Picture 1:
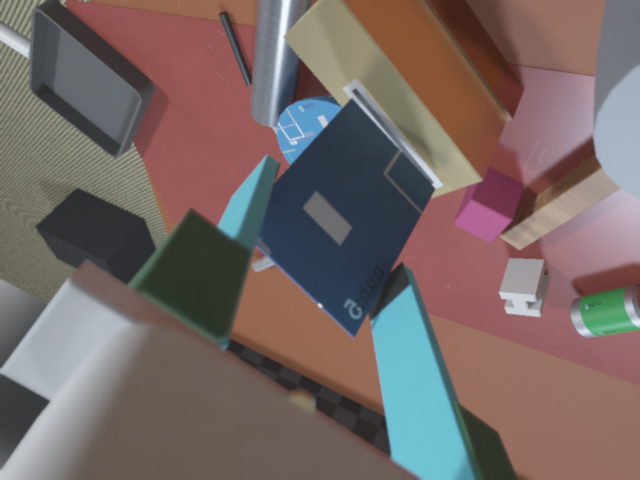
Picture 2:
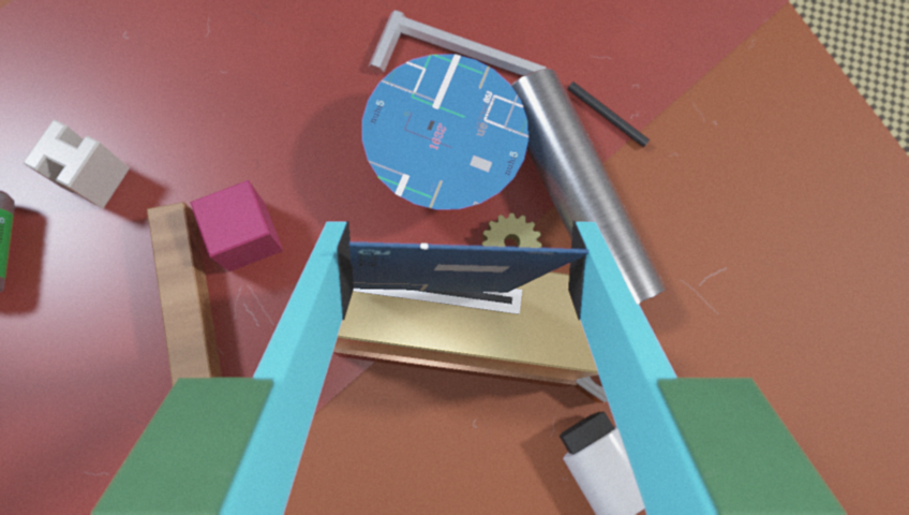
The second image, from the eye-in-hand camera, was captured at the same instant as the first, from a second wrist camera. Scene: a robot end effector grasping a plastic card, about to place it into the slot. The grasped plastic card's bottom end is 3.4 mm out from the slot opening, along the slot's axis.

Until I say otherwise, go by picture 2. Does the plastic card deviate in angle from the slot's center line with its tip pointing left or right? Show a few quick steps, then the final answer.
Tip at (431, 289)
50 mm back along its center line: (450, 269)
If it were straight, that would be at (435, 257)
The difference has a component of 15.1 px right
At about 3.64 px/mm, that's 15.1 / 3.64 = 4.1 mm
Its back end leans asin(4.1 / 50) = 5° that way, so its tip points left
So: left
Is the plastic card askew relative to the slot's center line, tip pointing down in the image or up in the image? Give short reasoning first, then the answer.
Tip at (431, 289)
50 mm back along its center line: (450, 269)
If it were straight, that would be at (435, 257)
The difference has a component of 12.3 px down in the image
At about 3.56 px/mm, that's 12.3 / 3.56 = 3.5 mm
Its back end leans asin(3.5 / 50) = 4° that way, so its tip points up in the image
So: up
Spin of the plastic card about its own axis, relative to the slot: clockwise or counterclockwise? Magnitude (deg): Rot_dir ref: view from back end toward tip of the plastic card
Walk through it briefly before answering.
Across its tip, its midline runs from (357, 288) to (504, 291)
Matched to the slot, that would run from (358, 278) to (503, 300)
So it's rolled about 7° counterclockwise
So: counterclockwise, 7 degrees
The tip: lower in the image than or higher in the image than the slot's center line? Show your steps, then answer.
Tip at (431, 289), slot at (434, 289)
Gap along the axis ≈ 3.4 mm
Pushed straight in, it lands at (431, 291)
Its miss has a component of 1.9 px down in the image
Scale that way ≈ 2.8 px/mm
Offset = 1.9 / 2.8 = 0.7 mm
So: lower
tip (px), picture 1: (394, 144)
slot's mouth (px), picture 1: (394, 138)
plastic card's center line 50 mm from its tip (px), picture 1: (344, 215)
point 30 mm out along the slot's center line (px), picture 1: (368, 184)
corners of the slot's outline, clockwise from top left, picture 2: (355, 274), (513, 296), (512, 304), (354, 282)
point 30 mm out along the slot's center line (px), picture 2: (436, 272)
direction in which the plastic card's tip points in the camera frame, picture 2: [-0.14, 0.16, 0.98]
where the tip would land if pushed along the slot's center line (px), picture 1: (397, 139)
